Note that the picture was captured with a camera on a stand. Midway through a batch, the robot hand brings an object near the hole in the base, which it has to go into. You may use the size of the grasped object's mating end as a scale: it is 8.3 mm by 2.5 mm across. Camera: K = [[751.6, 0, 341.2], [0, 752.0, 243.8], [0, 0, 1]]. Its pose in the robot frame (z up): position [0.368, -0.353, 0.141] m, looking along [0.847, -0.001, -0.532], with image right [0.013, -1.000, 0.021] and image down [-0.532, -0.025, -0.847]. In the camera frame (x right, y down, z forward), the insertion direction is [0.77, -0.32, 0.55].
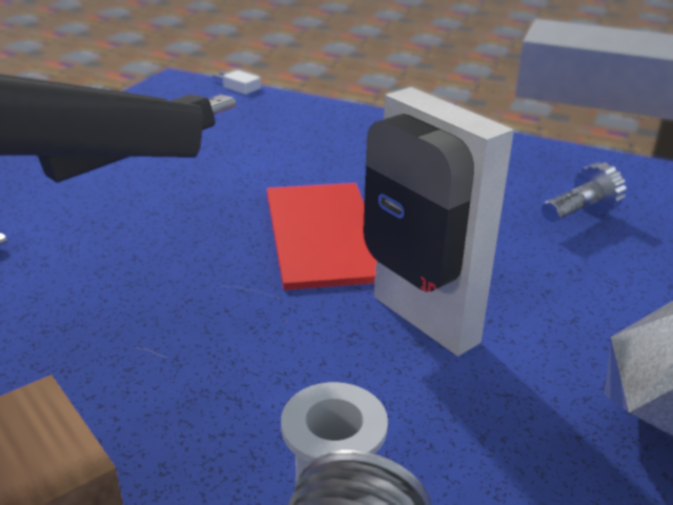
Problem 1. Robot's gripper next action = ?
Swing the object's rear end 4 degrees up in the image and 4 degrees toward the camera, pivoting on its leading end. Roll it 12 degrees clockwise, as seen from its rear end. Shift the object 39 mm down in the image and 6 mm toward the camera. Then push it straight in.
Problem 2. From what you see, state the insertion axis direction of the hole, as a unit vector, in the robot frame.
[0.64, -0.77, 0.00]
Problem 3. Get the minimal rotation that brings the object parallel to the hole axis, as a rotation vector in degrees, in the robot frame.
[4, 4, 2]
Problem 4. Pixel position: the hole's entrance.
[391, 205]
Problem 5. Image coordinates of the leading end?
[228, 100]
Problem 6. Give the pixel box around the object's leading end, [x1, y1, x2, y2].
[220, 94, 236, 106]
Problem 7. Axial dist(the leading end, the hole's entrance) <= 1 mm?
no
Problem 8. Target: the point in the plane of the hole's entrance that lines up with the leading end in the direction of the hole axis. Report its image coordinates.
[335, 73]
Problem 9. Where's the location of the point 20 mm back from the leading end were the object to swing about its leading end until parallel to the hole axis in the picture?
[154, 119]
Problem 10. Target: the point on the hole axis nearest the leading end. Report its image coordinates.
[289, 246]
